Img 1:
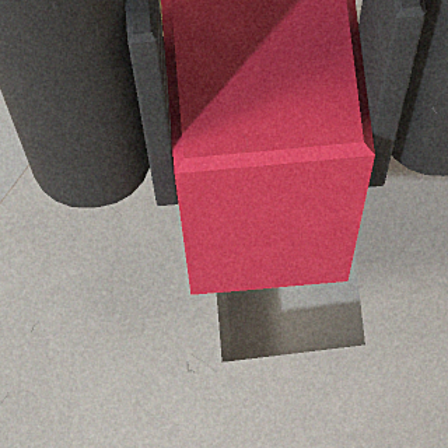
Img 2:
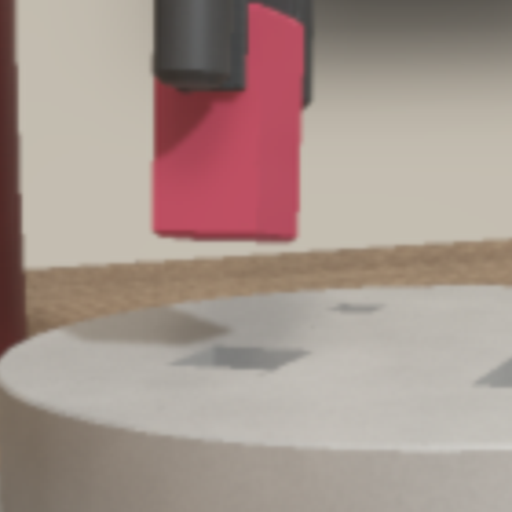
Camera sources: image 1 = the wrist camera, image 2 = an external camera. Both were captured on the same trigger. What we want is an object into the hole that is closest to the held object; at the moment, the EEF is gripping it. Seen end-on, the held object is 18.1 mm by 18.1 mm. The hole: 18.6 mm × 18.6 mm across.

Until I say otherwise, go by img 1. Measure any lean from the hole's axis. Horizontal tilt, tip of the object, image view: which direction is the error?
Left
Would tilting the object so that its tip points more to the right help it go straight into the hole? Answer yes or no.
yes
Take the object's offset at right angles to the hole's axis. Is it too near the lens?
No
